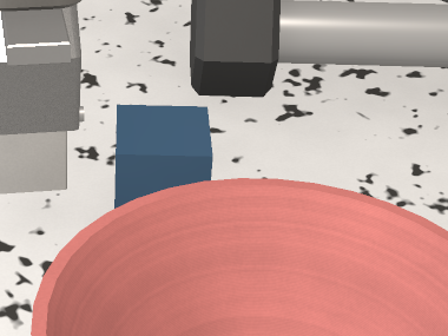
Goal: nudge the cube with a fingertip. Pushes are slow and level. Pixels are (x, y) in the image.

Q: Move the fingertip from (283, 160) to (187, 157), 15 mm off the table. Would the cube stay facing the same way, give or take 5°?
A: No.
